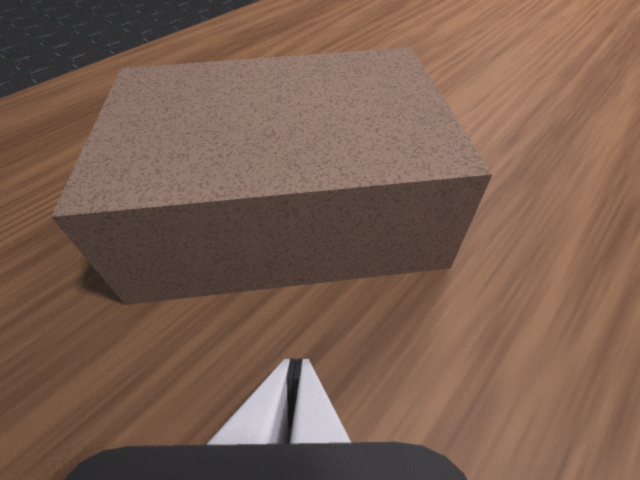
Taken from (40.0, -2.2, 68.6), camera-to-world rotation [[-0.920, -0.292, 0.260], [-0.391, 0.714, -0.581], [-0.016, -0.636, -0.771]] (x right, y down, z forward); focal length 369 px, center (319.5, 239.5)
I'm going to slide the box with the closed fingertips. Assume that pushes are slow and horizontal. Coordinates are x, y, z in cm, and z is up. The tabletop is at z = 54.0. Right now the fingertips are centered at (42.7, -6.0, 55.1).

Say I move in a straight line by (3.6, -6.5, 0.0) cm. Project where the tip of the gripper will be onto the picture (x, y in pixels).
(287, 228)

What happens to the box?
It slides along with almost no turn.

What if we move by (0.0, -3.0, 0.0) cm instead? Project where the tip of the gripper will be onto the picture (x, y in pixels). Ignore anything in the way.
(328, 313)
